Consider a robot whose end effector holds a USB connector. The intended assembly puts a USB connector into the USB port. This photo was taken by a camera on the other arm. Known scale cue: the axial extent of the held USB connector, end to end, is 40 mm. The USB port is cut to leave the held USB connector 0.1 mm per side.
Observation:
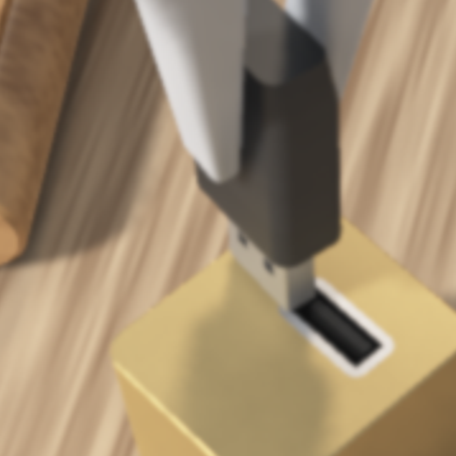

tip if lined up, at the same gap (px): (335, 324)
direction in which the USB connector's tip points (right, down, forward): [-0.04, 0.57, 0.82]
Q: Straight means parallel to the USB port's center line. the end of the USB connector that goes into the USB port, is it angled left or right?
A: left
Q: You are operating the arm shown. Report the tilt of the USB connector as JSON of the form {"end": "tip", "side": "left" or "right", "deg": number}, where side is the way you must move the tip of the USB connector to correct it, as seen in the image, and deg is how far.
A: {"end": "tip", "side": "right", "deg": 3}
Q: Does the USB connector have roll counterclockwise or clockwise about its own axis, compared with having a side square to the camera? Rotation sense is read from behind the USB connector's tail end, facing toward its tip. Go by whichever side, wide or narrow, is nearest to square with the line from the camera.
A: counterclockwise
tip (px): (272, 274)
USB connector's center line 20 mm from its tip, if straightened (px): (258, 173)
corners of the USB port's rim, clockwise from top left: (286, 308), (315, 285), (385, 345), (356, 369)
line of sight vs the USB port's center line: 33°
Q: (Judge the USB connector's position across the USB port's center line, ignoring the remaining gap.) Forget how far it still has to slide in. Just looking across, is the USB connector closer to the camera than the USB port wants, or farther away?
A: farther away
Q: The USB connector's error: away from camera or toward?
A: Away from the camera.
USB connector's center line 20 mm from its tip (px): (265, 162)
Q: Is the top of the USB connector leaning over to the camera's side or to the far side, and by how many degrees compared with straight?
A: To the far side, 5 degrees.
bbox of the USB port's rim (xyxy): [286, 285, 385, 369]
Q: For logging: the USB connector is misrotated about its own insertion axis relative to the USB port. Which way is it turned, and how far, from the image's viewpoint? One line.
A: clockwise 6 degrees
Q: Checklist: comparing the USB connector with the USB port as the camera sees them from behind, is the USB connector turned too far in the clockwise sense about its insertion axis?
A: Yes
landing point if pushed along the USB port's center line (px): (273, 277)
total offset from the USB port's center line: 11 mm
